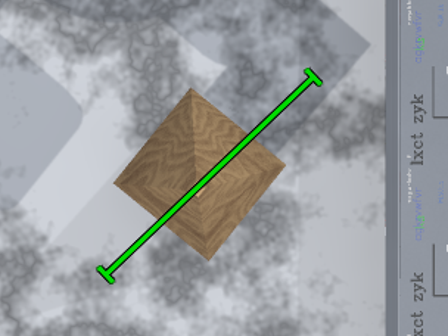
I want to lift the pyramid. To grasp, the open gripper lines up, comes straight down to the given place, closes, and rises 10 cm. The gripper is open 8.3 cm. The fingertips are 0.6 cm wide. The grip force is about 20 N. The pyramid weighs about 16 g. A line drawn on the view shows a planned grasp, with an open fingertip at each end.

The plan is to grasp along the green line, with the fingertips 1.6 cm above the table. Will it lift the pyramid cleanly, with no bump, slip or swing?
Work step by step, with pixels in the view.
Open fingertips: (105, 274) and (313, 77)
Way in: clear.
The fingers overlap it by 3.5 cm from their tips.
Width at the pads: 2.6 cm
Once gripped, the pads press on it about 20° from head-on.
Weight: about 16 g
Center of mass: (199, 177), 0.2 cm horizontally from the middle of where it's gripped
The pads can hold that.
Answer: Yes
